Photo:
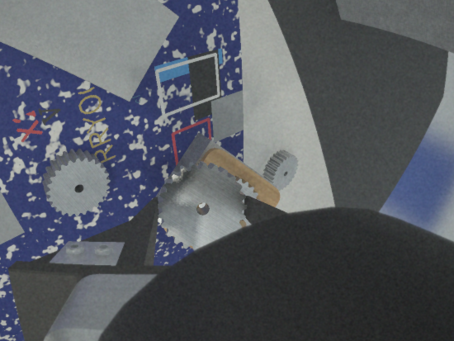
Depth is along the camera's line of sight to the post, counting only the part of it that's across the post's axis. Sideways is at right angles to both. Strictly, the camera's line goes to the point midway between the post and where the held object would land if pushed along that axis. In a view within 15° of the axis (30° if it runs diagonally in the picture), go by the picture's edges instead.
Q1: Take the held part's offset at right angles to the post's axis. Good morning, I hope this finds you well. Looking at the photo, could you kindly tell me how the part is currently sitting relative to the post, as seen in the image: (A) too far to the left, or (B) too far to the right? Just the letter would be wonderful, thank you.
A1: A

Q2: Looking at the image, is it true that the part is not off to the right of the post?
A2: Yes

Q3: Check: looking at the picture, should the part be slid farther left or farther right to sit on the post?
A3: Farther right

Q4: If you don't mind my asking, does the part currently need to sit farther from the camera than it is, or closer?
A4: farther

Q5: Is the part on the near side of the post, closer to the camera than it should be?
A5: Yes

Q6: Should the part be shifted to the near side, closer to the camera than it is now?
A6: No
